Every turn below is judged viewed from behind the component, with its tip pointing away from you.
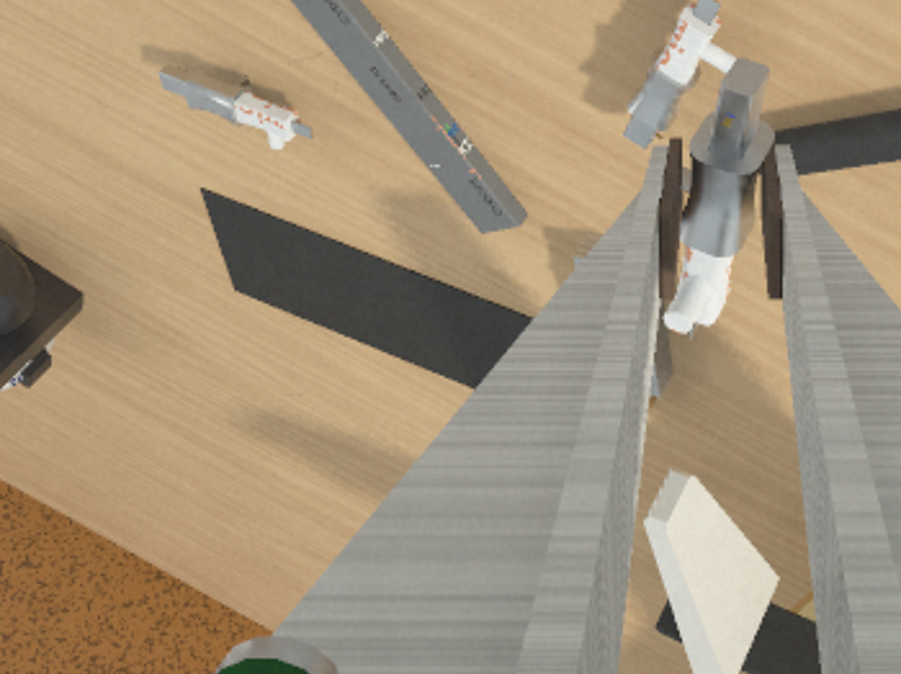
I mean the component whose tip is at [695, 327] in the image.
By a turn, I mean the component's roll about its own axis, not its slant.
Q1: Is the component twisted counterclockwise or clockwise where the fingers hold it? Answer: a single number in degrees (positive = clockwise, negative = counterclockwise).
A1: 21
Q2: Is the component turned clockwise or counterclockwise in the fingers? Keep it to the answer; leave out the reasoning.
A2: clockwise
